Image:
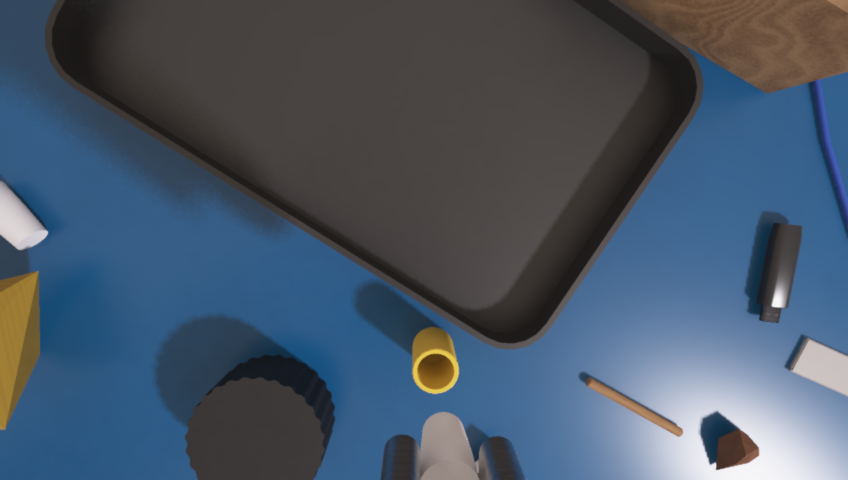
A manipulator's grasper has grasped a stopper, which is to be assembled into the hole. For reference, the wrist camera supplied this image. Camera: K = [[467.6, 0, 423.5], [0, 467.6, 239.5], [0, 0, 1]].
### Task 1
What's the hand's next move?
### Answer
It's lined up and straight, so guide it straight in.
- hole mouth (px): (435, 371)
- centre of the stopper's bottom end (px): (443, 431)
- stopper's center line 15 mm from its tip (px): (446, 462)
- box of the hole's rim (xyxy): [417, 353, 454, 389]
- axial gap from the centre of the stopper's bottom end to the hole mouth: 44.3 mm
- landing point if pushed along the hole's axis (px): (436, 371)
